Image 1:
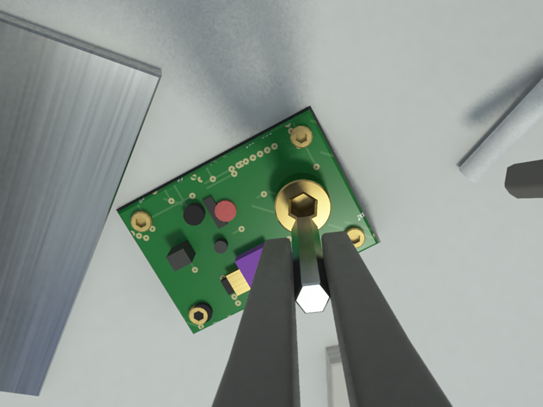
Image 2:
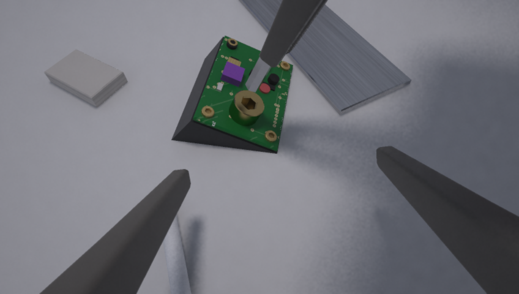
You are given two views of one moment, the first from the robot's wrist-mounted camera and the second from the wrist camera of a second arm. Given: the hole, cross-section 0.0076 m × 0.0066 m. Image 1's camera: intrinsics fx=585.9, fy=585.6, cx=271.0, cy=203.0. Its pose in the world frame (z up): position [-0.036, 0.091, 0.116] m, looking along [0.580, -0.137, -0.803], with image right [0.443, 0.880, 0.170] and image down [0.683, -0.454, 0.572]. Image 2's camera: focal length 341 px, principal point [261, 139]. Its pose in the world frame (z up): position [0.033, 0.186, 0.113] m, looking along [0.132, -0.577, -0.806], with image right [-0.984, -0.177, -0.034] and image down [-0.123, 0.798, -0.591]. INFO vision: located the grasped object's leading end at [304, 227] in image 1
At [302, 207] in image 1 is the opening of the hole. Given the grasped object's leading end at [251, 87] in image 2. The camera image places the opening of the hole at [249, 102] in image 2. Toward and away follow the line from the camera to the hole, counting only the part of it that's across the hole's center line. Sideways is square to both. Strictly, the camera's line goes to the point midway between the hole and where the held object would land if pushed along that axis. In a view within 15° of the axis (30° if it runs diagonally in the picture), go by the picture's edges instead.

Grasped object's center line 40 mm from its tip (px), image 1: [311, 287]
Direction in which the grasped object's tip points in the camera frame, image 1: [0.02, -0.25, 0.97]
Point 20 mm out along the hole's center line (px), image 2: [264, 76]
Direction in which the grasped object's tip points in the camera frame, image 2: [-0.36, 0.49, 0.79]
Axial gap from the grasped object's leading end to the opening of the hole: 9.4 mm
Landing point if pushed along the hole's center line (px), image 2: [245, 98]
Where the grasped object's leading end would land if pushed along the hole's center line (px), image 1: [303, 217]
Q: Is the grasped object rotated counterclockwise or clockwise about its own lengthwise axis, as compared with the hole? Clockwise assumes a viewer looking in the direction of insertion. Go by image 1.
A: Clockwise
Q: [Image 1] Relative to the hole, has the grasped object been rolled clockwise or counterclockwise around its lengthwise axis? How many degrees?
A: Clockwise, 21°
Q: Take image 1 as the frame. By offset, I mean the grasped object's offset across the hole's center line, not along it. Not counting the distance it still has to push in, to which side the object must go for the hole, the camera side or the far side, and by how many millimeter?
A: To the camera side, 2.8 mm.
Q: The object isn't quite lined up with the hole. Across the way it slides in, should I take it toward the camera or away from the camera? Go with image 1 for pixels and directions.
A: toward
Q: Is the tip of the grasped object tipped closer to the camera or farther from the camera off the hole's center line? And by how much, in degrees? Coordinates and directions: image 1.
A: 0°
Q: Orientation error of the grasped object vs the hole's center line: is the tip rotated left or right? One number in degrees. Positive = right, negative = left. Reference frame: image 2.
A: 0
